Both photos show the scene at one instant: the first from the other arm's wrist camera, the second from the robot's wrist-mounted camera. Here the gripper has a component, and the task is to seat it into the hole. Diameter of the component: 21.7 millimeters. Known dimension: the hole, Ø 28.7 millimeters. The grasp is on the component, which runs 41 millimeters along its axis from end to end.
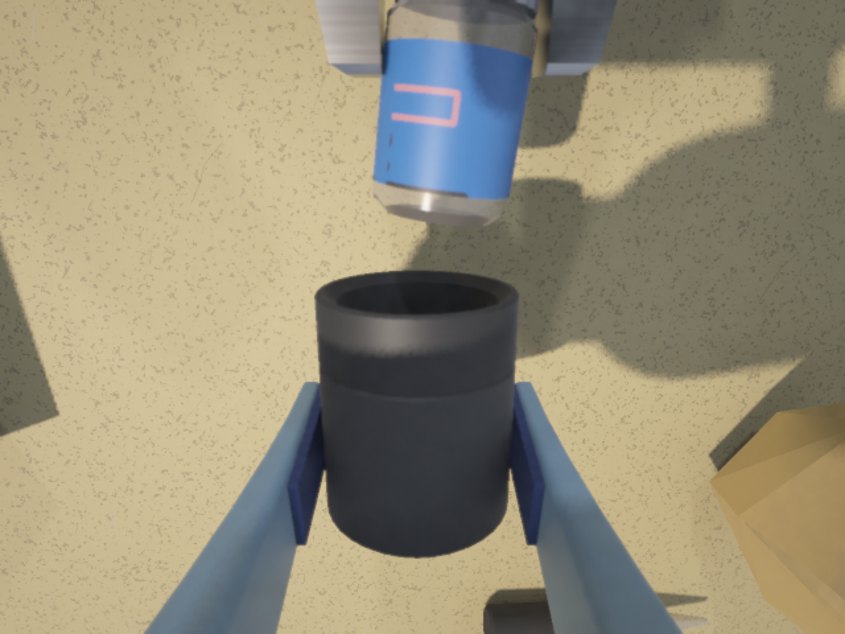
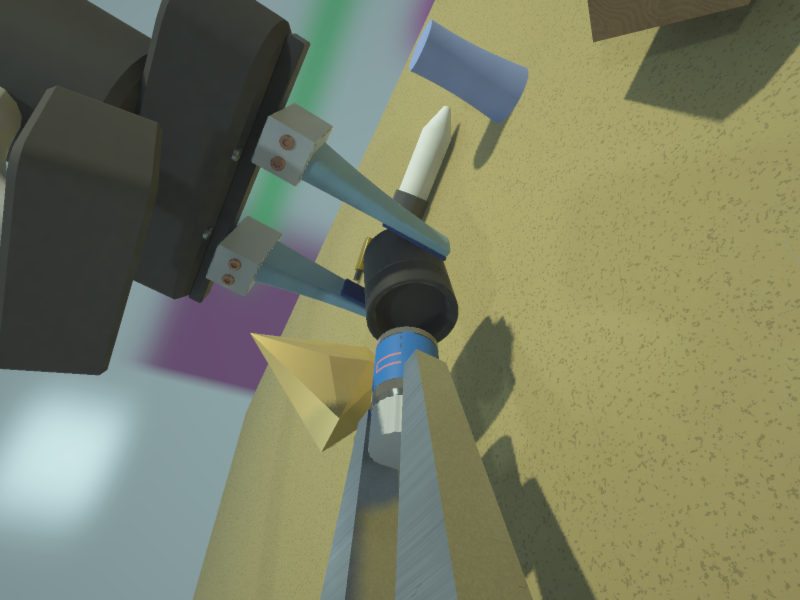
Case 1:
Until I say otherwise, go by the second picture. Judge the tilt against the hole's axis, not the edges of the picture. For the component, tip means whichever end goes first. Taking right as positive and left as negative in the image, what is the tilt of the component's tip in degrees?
8°
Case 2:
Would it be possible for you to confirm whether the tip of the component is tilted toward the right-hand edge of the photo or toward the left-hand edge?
It is tilted toward the right-hand edge.
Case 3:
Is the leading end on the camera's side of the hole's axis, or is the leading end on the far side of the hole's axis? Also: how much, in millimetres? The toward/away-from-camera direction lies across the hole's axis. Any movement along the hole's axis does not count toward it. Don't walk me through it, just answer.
Far side, 1.3 mm
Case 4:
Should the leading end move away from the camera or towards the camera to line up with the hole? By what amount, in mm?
Towards, 1.3 mm
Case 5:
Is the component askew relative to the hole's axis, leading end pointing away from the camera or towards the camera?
Towards
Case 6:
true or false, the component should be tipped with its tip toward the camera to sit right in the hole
false
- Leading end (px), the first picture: (437, 214)
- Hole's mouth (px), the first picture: (417, 288)
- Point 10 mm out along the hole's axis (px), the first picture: (416, 230)
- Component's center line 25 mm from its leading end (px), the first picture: (459, 42)
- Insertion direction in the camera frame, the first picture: [0.00, 0.96, 0.28]
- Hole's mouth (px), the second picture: (412, 317)
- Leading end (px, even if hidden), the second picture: (407, 344)
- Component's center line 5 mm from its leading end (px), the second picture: (406, 355)
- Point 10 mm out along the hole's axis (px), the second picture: (416, 334)
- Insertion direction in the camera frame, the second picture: [-0.09, -0.59, 0.80]
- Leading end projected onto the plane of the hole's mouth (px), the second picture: (403, 321)
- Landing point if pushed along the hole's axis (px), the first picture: (436, 291)
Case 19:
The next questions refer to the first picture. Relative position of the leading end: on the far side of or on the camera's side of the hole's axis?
Camera's side
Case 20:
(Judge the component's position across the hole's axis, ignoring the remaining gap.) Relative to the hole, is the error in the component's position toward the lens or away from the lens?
Toward the lens
